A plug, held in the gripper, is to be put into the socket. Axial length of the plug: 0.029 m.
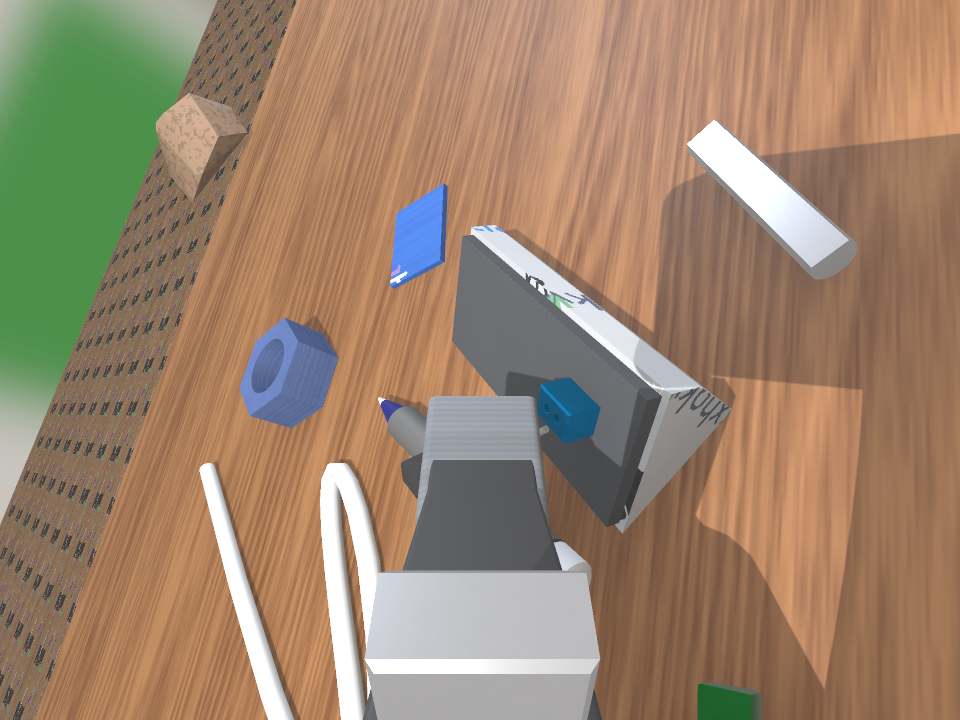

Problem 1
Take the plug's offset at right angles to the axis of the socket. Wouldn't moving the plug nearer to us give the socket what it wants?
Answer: Yes
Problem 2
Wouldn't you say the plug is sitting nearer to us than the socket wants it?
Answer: No
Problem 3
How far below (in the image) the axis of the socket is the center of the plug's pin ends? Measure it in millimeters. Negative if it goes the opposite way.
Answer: +1.4
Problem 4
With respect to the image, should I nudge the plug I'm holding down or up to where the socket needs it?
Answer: up
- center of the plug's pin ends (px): (541, 423)
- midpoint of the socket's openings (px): (551, 413)
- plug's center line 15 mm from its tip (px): (477, 454)
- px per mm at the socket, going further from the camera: 2.7
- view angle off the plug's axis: 60°
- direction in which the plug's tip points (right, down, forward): [0.83, -0.32, 0.45]
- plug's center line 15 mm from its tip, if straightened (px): (473, 441)
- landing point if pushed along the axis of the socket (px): (547, 422)
